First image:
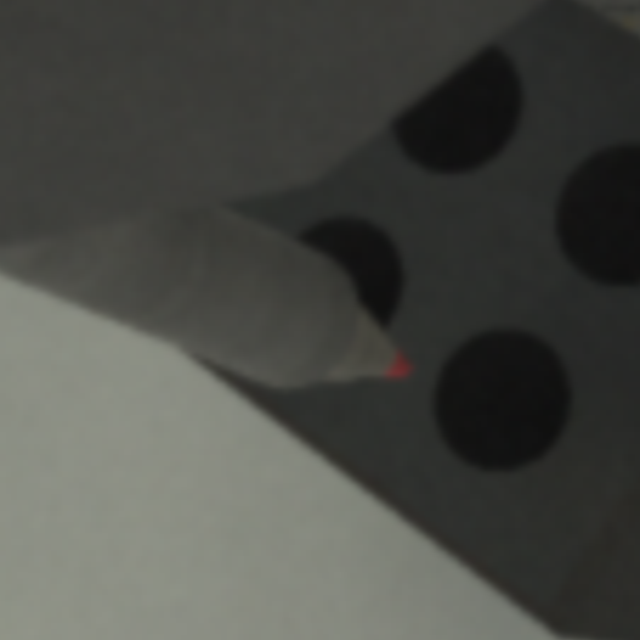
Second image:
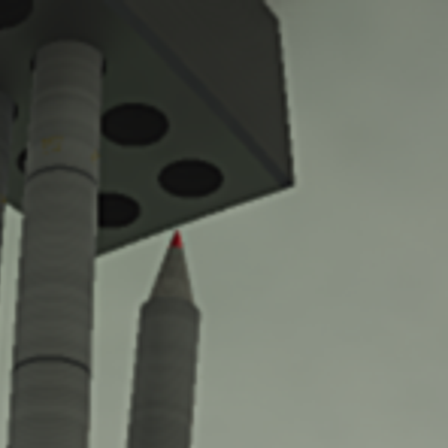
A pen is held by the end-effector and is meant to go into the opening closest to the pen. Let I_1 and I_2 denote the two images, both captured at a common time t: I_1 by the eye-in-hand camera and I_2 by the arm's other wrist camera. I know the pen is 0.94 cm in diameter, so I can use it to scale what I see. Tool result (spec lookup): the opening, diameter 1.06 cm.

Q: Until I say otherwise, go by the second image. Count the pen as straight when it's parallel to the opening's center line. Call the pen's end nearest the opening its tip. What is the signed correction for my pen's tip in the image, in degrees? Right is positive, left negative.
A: -4°

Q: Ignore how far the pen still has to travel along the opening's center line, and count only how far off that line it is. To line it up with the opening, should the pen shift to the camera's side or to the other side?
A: the camera's side

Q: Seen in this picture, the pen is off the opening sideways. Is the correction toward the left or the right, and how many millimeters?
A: Toward the right, 2.3 mm

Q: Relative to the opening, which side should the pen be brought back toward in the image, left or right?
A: Right
